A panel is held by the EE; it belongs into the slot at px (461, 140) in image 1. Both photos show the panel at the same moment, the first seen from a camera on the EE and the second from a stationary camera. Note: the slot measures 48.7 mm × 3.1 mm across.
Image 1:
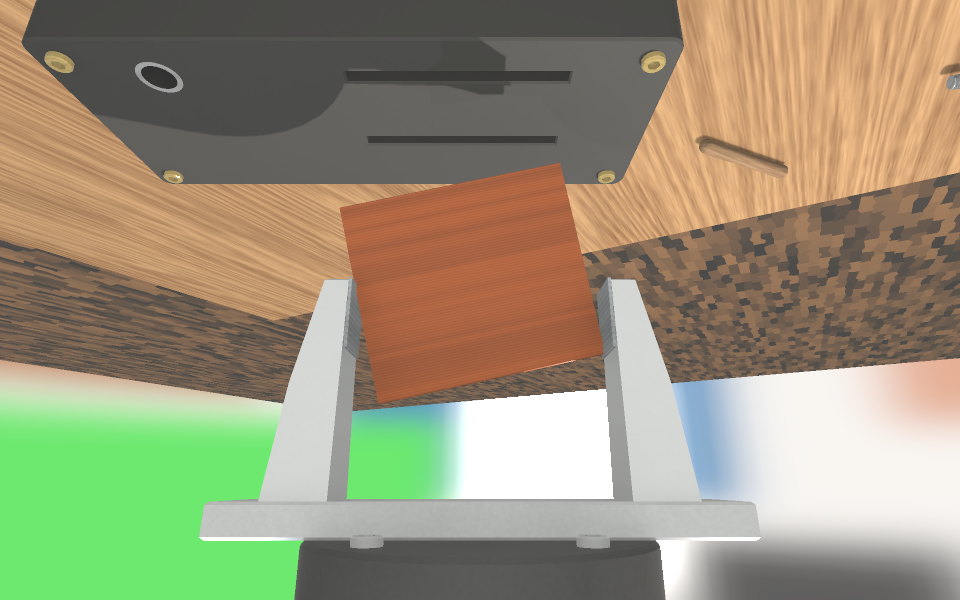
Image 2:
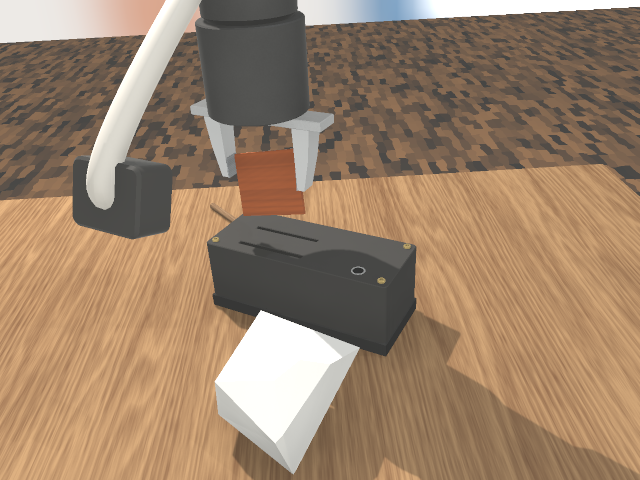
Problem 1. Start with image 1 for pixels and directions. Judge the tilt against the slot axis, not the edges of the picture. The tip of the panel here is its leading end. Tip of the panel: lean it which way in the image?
Right
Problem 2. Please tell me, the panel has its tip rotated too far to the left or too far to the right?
Too far to the left.
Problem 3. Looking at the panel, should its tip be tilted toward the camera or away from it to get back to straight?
away
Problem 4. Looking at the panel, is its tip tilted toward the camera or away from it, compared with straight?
toward
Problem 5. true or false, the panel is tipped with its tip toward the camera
true
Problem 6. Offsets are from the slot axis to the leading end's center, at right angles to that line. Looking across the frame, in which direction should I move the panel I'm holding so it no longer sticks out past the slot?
To the right.
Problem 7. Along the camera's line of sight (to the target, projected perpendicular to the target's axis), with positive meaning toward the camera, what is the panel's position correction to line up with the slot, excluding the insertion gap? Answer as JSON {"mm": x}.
{"mm": -16.1}
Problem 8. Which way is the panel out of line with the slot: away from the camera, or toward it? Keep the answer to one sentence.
It is out of line toward the camera.
